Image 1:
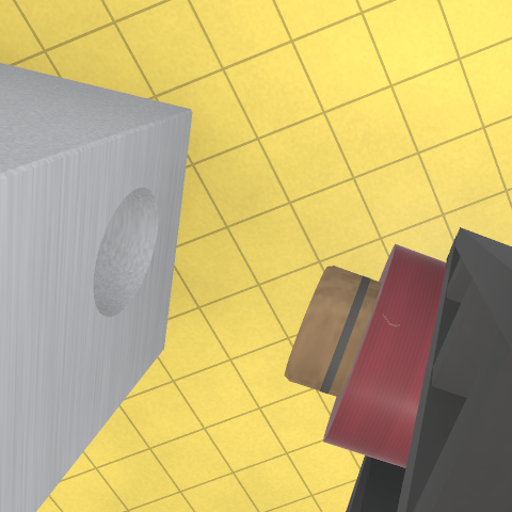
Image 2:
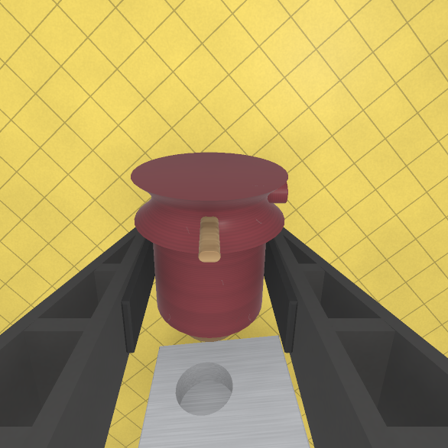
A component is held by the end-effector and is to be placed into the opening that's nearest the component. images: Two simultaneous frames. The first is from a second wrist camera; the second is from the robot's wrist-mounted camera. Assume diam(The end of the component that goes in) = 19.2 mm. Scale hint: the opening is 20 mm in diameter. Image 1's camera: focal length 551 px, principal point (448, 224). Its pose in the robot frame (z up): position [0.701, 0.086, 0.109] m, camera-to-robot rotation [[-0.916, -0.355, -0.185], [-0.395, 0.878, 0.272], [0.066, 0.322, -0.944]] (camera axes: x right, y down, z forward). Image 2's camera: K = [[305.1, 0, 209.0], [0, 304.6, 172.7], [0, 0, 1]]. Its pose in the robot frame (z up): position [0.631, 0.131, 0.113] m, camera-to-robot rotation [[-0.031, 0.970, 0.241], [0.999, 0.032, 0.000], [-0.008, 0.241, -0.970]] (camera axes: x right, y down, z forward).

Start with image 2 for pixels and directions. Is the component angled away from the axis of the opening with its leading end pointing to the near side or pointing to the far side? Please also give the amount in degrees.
5° to the far side
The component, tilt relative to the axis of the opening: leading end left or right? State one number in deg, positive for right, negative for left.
-6
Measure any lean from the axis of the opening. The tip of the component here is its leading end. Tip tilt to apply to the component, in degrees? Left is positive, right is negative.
-6°
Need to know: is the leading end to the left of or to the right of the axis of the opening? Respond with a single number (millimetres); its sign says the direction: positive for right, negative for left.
5.0
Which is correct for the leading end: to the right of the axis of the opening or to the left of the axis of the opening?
right
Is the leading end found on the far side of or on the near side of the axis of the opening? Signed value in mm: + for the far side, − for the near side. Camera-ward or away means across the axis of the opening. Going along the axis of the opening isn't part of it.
-1.5
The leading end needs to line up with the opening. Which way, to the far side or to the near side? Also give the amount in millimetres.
1.5 mm to the far side
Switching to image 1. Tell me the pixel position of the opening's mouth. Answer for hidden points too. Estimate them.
(129, 251)
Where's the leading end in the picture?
(307, 320)
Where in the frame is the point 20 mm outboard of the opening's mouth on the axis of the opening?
(262, 278)
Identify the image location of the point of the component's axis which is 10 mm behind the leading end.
(366, 340)
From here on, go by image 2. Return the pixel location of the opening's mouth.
(204, 386)
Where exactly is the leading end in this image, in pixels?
(209, 318)
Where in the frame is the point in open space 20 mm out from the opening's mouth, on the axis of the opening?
(196, 338)
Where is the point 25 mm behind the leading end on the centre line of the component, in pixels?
(209, 251)
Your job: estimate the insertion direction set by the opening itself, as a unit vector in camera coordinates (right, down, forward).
[0.12, 0.96, 0.24]
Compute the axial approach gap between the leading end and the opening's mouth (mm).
28.1
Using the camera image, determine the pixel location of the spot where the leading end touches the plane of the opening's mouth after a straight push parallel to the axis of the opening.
(219, 387)
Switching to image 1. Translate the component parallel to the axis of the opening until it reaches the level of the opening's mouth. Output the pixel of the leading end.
(123, 284)
